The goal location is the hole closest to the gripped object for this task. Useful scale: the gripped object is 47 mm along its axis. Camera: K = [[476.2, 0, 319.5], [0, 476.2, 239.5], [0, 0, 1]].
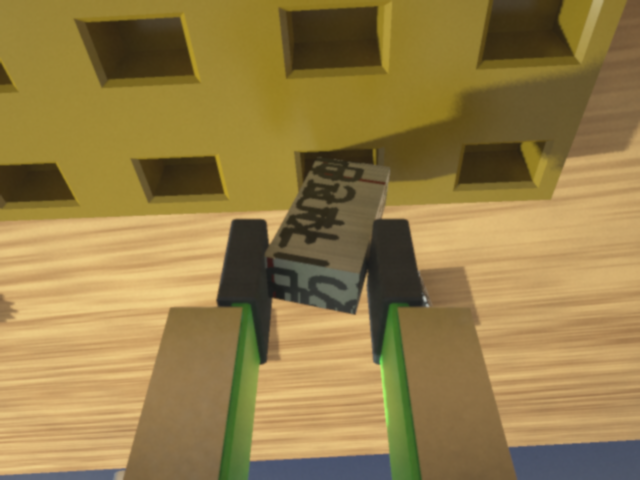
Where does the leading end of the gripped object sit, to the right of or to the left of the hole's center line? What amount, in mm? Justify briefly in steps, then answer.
Tip at [352, 180], hole at [339, 173]
Gap along the axis ≈ 5.2 mm
Pushed straight in, it lands at [351, 170]
Its miss has a component of 11.8 px right
Scale that way ≈ 3.26 px/mm
Offset = 11.8 / 3.26 = 3.6 mm
=> Right, 3.6 mm

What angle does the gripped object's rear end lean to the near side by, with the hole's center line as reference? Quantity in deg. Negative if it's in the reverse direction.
+8

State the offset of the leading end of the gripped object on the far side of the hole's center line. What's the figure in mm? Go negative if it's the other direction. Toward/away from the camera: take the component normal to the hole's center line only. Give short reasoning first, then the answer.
Tip at [352, 180], hole at [339, 173]
Gap along the axis ≈ 5.2 mm
Pushed straight in, it lands at [351, 170]
Its miss has a component of 2.3 px to the near side
Scale that way ≈ 2.62 px/mm
Offset = 2.3 / 2.62 = 0.9 mm
=> -0.9

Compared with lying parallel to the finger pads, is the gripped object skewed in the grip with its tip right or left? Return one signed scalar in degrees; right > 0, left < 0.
+15

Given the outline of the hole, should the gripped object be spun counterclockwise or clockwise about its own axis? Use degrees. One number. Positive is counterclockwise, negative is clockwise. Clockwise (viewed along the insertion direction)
+3

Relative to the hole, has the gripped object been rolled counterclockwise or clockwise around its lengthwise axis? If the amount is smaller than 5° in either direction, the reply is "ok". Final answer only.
ok

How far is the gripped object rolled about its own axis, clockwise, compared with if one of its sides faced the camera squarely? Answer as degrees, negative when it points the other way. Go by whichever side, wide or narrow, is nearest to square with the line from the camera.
-15
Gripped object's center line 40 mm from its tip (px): [318, 266]
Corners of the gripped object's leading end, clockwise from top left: [317, 157], [390, 167], [385, 204], [317, 193]
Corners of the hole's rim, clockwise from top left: [299, 155], [379, 151], [377, 190], [303, 193]
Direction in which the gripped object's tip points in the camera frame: [0.25, -0.60, 0.76]
